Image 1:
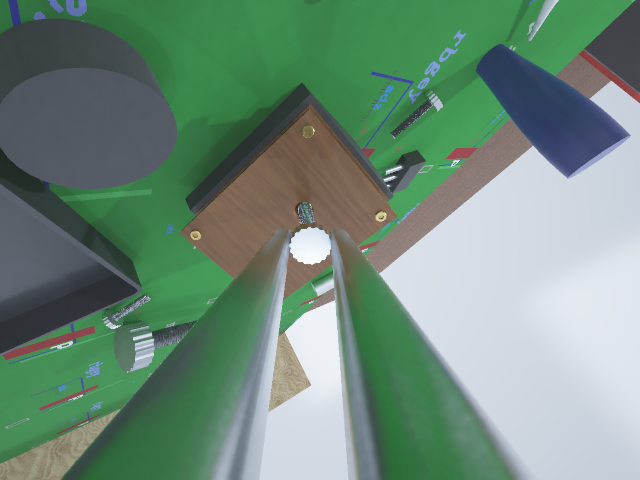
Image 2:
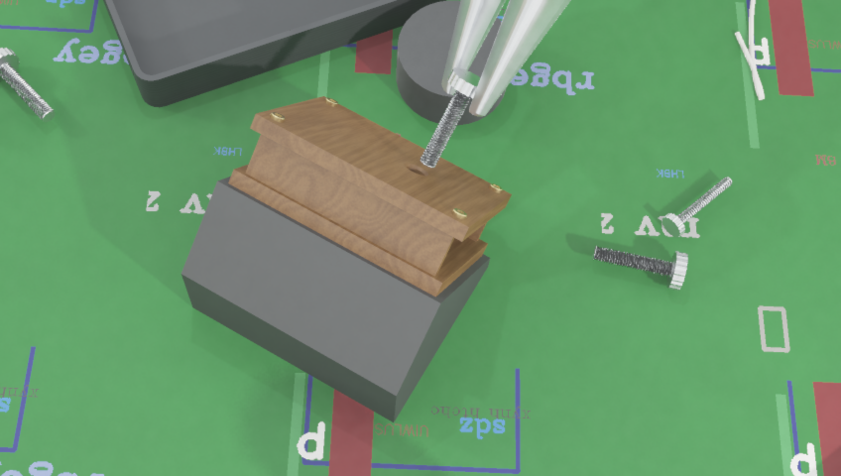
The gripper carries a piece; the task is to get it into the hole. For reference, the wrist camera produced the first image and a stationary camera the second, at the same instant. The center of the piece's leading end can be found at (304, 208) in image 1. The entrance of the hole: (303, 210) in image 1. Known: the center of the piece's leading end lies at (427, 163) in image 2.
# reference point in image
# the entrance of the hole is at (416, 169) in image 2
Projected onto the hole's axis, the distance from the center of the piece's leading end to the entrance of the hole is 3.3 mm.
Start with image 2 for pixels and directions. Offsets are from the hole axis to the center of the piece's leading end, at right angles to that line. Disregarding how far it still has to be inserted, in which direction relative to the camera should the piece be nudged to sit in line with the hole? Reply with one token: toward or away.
toward
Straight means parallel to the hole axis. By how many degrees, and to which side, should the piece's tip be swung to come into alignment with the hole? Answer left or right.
3 degrees, right
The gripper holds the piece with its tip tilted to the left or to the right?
The tip is tilted to the left.
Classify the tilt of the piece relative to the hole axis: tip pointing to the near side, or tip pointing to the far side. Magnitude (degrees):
Far side, 4°
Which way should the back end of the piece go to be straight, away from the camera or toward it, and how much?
Away from the camera, 4 degrees.
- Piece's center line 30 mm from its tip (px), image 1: (310, 241)
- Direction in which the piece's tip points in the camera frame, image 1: [-0.09, -0.46, 0.88]
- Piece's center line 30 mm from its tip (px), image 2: (466, 88)
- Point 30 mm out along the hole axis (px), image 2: (451, 91)
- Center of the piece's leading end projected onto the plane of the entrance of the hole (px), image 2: (423, 172)
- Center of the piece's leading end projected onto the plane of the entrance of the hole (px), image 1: (305, 205)
